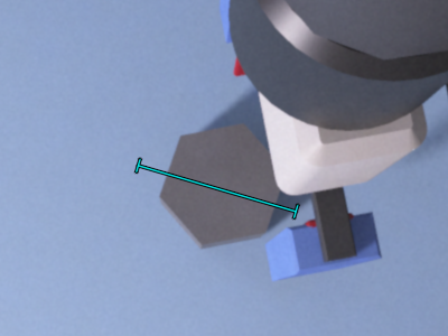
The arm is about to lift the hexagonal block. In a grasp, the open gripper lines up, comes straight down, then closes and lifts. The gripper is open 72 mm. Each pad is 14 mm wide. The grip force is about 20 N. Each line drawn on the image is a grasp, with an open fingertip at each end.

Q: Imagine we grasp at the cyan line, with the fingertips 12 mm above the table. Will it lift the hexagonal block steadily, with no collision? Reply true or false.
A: true
